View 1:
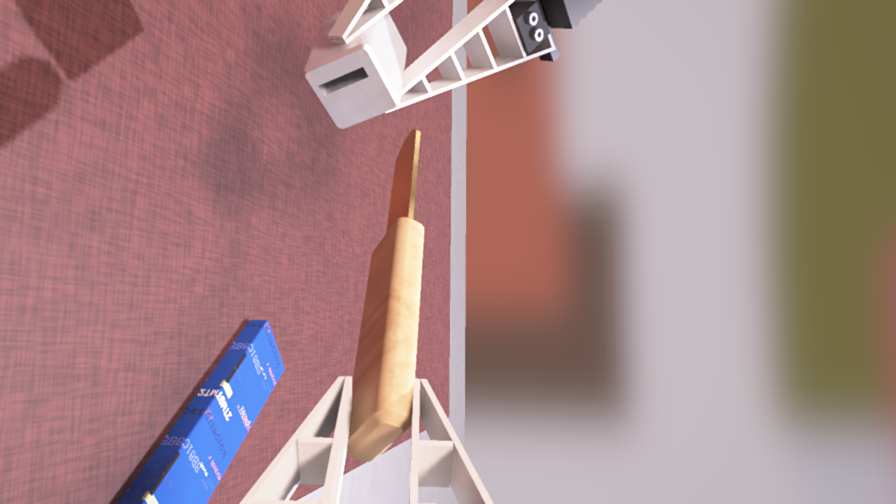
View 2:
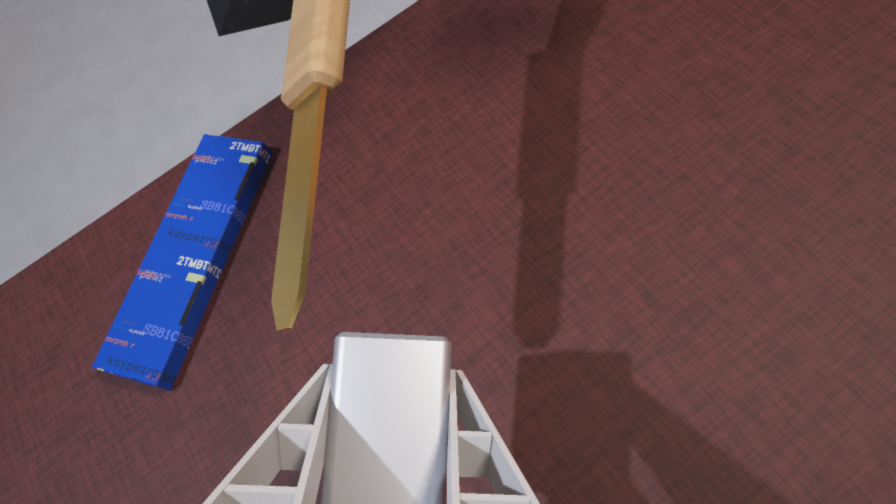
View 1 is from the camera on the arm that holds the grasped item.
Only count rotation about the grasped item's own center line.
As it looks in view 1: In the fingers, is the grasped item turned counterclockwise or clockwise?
clockwise

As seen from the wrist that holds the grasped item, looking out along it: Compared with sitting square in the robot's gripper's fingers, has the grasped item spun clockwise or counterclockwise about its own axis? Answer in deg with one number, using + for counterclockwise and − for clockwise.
-28

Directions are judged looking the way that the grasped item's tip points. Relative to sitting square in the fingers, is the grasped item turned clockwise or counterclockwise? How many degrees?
28° clockwise

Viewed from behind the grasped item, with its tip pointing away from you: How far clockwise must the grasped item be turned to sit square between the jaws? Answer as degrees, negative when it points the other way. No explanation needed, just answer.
-28
